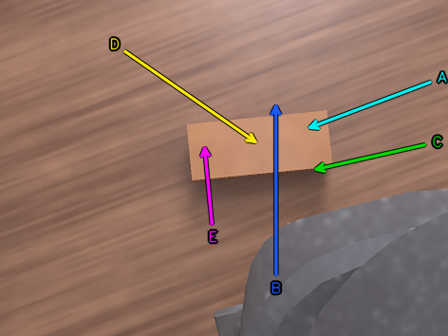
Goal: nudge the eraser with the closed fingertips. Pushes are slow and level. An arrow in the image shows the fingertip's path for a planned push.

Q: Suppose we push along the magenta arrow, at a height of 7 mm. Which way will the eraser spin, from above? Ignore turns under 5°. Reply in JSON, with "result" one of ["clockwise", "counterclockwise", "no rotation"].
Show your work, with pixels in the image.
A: The push goes from [211, 223] to [204, 148].
In the image, it goes mostly up.
The center of mass is at [259, 147].
The push's line passes left of the center of mass.
Pushing up, left of the center of mass, turns it clockwise.
Answer: {"result": "clockwise"}
